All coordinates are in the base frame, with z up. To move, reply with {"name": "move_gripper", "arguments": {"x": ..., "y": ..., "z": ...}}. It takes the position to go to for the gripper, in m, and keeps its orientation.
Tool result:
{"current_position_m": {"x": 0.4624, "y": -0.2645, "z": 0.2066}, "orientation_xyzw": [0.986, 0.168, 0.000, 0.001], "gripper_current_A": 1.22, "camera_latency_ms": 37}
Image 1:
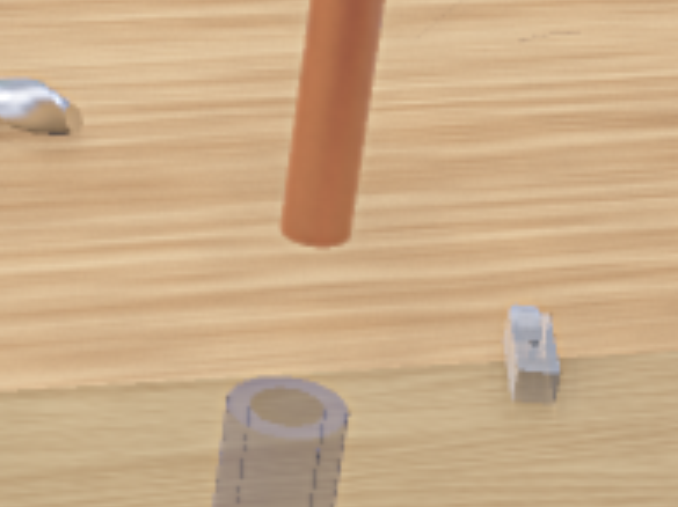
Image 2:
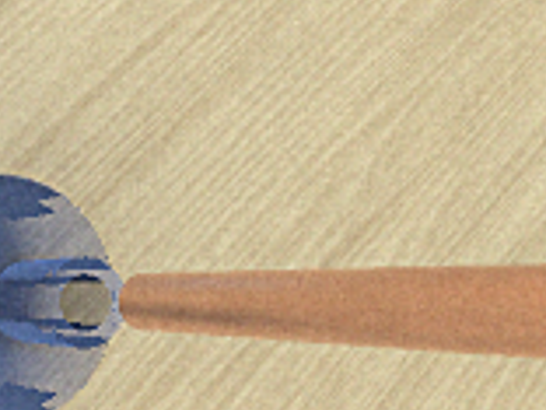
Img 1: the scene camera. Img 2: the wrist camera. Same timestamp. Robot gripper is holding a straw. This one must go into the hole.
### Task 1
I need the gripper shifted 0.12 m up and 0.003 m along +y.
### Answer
{"name": "move_gripper", "arguments": {"x": 0.4624, "y": -0.2615, "z": 0.3266}}
